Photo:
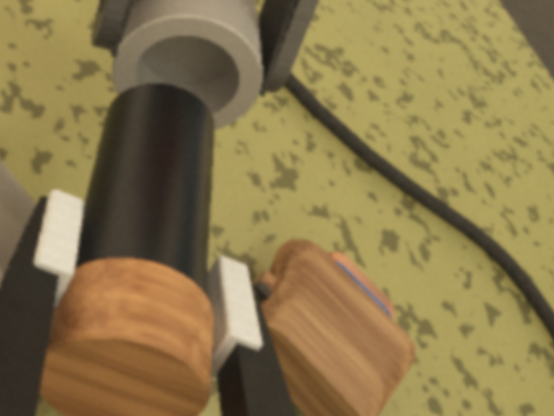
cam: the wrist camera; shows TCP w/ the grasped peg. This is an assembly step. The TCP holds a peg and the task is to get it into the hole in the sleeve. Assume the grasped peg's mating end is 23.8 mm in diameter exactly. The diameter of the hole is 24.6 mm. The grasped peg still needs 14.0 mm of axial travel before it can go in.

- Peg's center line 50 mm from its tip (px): (128,334)
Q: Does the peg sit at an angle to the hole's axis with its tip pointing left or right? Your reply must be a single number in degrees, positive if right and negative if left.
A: 1.7
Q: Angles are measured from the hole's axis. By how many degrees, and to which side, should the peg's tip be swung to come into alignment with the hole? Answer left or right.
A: 1.7 degrees, left
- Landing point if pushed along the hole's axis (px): (164,81)
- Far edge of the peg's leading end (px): (158,156)
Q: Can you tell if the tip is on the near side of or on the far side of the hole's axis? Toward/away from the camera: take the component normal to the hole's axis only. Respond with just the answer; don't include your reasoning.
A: Far side
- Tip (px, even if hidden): (160,121)
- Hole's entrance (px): (186,78)
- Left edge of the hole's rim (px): (134,74)
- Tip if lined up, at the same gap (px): (184,119)
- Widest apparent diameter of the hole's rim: 106 px
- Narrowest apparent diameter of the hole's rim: 83 px
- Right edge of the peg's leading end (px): (208,127)
